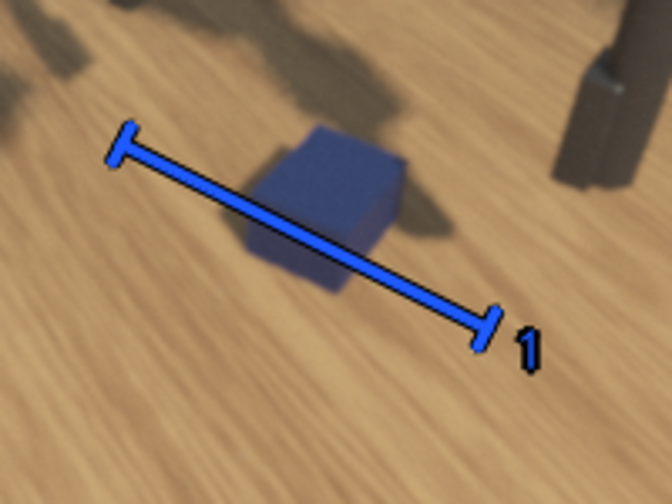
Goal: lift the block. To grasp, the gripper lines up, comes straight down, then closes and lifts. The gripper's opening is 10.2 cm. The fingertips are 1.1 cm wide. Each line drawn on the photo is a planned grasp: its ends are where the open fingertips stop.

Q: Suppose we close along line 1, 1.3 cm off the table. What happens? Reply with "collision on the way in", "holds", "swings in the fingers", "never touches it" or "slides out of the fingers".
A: holds
